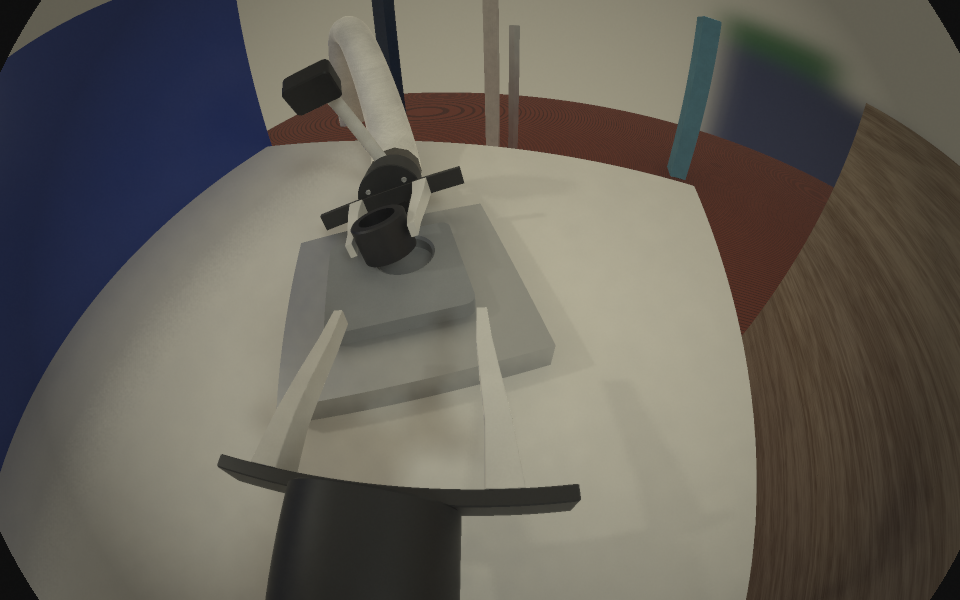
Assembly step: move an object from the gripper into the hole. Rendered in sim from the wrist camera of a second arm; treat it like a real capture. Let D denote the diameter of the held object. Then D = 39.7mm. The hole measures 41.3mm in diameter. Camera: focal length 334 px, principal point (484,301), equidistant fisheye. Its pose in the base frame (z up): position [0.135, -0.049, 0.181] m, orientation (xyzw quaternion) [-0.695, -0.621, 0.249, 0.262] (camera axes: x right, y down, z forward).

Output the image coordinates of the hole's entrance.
(404,253)

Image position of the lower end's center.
(390,250)

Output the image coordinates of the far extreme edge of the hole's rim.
(399,237)

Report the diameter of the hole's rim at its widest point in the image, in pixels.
57

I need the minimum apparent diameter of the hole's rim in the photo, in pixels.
35

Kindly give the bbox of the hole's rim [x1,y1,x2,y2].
[376, 236, 432, 272]

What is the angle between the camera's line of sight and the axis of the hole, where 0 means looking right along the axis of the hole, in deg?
53

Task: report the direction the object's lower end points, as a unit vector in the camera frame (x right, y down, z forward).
[0.22, 0.75, 0.62]

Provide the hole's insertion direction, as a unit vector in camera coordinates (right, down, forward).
[0.02, 0.67, 0.74]

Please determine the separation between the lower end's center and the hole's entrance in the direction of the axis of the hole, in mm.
5.0

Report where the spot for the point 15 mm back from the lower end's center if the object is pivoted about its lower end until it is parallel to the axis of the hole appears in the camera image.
(386,233)

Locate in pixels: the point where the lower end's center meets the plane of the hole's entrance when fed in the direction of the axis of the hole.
(391,256)

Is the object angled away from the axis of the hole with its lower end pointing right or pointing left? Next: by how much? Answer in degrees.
8° right

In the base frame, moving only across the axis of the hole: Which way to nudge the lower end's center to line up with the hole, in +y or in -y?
+y

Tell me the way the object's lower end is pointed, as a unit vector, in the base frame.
[0.15, 0.19, -0.97]

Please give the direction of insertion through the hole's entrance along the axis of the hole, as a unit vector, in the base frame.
[0.00, 0.00, -1.00]

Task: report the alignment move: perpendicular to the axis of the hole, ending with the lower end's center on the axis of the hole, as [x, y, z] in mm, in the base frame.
[-1.5, 8.9, 0.0]

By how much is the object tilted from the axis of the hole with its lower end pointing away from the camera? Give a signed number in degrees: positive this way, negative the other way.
-11

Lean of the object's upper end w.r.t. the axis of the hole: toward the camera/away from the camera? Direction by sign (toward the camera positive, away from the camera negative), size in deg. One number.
-11

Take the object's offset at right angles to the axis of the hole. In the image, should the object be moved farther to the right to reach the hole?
Yes
